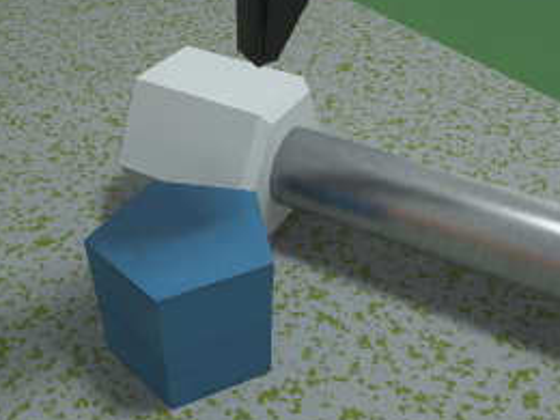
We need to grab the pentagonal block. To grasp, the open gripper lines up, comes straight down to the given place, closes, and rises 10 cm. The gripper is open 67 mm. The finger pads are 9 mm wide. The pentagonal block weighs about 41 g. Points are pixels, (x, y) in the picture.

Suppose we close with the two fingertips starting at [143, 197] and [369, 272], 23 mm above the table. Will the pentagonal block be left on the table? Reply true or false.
true
